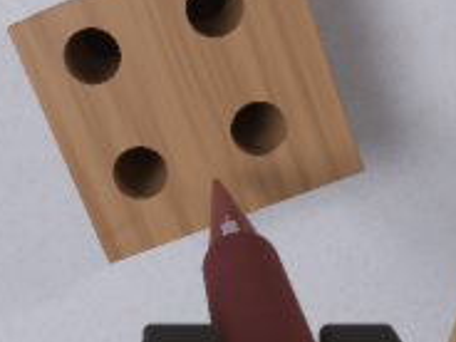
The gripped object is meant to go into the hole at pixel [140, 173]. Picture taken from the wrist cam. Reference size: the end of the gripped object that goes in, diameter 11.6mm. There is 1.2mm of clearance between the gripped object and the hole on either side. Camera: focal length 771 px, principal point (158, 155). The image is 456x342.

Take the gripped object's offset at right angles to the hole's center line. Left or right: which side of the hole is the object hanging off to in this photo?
right
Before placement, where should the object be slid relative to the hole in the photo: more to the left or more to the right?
It should be slid more to the left.
